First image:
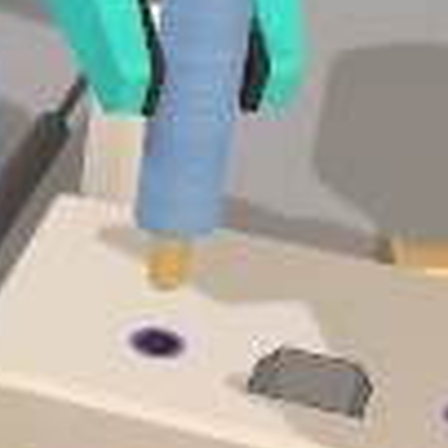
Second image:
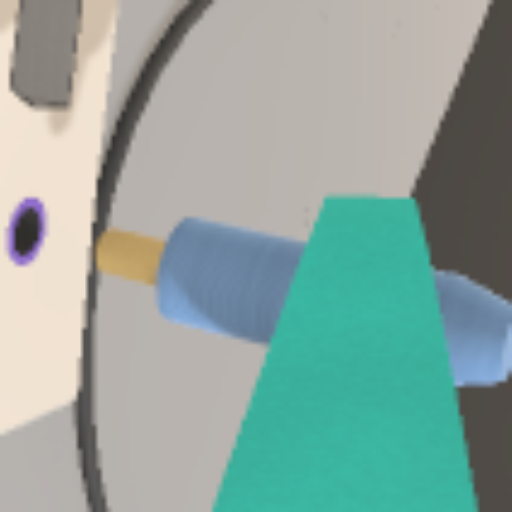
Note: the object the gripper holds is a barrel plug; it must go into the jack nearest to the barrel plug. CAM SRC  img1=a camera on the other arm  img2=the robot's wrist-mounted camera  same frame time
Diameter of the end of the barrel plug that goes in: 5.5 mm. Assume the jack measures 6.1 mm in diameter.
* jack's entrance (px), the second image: [26, 231]
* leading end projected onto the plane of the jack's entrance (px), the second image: [29, 231]
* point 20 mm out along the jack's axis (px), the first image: [176, 227]

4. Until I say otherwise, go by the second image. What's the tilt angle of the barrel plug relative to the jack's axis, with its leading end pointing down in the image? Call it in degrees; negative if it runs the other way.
-1
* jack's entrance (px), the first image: [157, 343]
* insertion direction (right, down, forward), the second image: [-0.96, -0.16, 0.24]
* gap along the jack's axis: 11 mm
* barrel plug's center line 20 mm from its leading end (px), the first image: [183, 161]
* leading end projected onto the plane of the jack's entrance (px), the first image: [155, 344]
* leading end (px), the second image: [102, 248]
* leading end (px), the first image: [165, 284]
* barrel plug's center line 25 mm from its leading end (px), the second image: [292, 295]
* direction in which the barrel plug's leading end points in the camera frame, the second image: [-0.95, -0.17, 0.26]
